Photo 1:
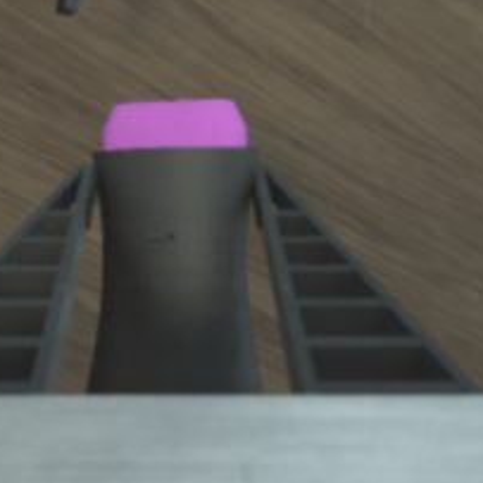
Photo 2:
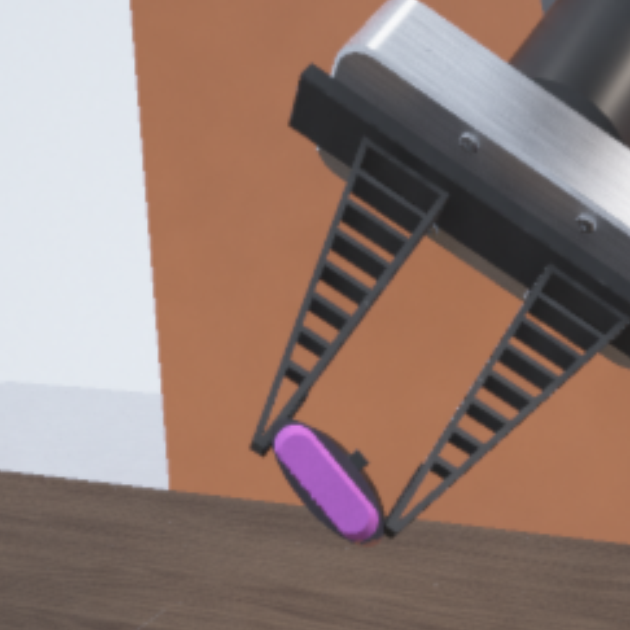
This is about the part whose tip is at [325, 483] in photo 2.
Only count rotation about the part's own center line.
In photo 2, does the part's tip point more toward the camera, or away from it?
toward
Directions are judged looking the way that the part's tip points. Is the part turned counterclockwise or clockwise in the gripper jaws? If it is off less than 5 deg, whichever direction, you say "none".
counterclockwise
